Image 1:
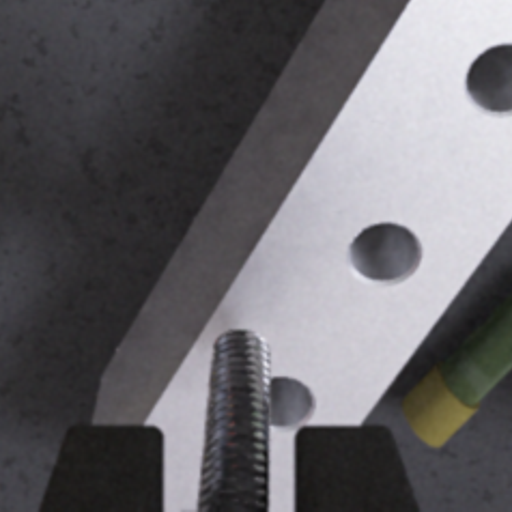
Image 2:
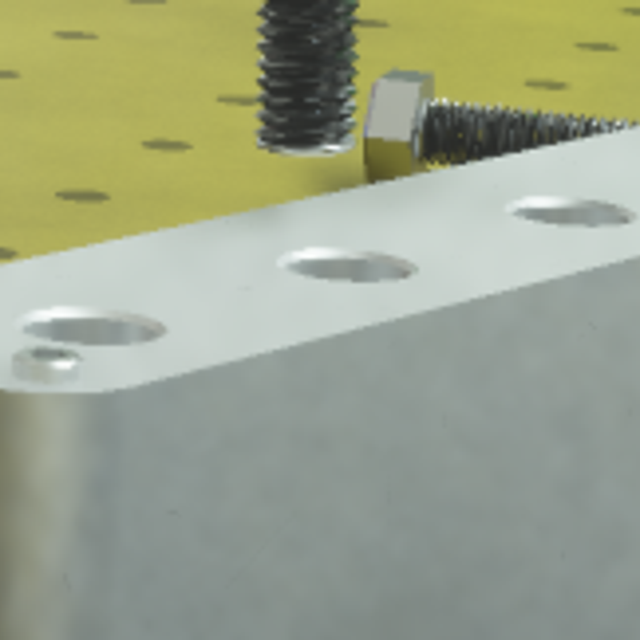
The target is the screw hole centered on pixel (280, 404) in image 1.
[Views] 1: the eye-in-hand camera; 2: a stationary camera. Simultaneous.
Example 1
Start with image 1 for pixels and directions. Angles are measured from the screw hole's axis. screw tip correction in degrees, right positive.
-3
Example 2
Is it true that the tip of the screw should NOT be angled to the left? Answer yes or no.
no
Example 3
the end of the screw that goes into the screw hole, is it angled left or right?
right
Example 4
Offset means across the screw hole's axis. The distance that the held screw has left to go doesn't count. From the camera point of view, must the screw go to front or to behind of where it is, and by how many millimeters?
To behind, 15.3 mm
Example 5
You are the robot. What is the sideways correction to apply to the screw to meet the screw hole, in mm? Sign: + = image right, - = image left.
+5.1 mm
